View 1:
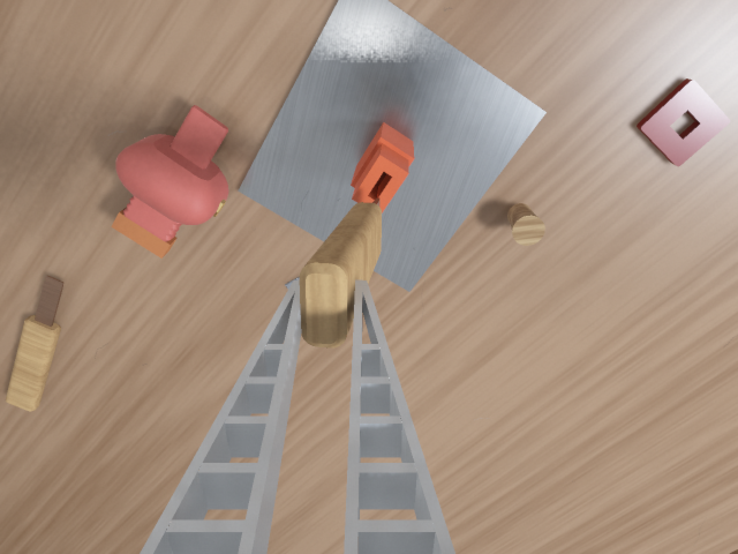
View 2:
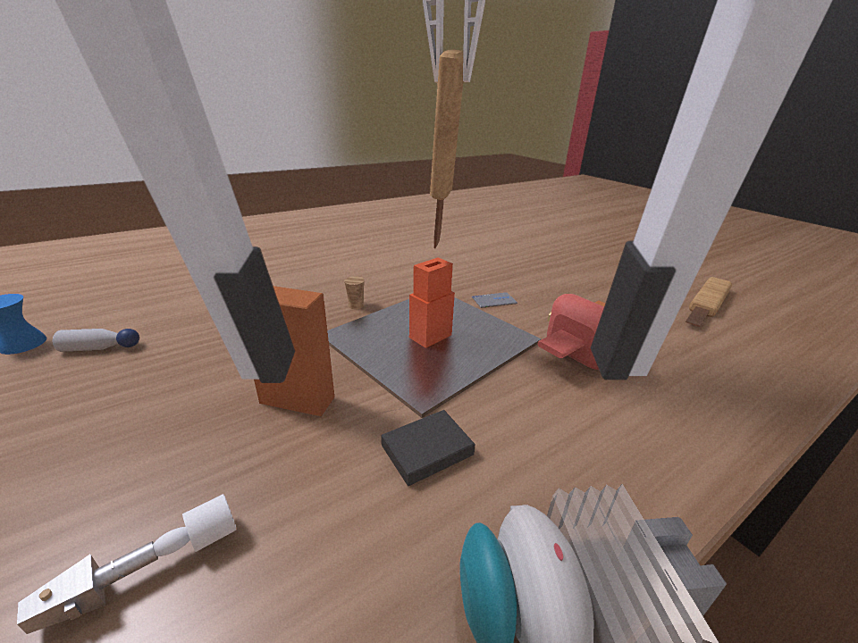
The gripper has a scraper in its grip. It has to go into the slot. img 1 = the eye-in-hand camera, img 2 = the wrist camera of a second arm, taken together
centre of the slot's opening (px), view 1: [379, 186]
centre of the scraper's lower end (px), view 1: [378, 210]
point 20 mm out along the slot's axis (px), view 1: [377, 200]
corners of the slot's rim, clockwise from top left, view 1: [383, 171], [392, 176], [376, 201], [367, 195]
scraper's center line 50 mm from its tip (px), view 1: [362, 238]
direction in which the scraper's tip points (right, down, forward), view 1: [0.13, -0.32, 0.94]
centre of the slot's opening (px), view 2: [433, 264]
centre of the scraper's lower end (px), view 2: [436, 245]
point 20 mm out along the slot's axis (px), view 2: [434, 237]
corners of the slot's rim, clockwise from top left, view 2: [424, 265], [437, 261], [442, 263], [428, 267]
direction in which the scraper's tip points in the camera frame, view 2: [-0.07, 0.78, 0.63]
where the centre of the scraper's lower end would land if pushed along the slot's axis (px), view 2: [435, 260]
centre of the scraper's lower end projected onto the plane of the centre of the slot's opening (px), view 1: [379, 201]

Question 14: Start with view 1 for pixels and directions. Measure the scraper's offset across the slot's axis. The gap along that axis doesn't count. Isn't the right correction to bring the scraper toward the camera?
Yes

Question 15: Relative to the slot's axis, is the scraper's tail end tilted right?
no

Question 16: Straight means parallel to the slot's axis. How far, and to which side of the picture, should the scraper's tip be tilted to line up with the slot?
5° to the left

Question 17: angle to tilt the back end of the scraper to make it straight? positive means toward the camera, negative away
-7°

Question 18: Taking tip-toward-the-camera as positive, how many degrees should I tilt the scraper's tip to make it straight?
7 degrees

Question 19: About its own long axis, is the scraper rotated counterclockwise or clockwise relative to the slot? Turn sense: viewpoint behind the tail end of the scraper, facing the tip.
counterclockwise

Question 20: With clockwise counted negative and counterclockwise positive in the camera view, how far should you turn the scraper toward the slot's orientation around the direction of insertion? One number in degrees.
-32°

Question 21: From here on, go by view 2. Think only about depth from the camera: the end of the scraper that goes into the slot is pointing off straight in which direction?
Away from the camera

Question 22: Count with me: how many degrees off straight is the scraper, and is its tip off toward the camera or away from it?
9 degrees, away from the camera.

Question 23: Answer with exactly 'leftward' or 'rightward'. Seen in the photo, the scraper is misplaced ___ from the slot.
rightward

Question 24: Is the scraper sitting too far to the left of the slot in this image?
No
